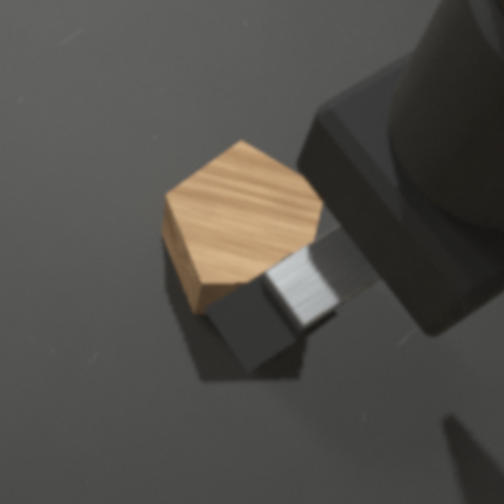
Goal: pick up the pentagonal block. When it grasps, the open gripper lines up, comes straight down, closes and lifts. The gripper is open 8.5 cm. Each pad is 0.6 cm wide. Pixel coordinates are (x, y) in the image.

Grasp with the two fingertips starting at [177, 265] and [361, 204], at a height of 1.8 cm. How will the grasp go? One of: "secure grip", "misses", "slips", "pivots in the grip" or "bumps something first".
secure grip
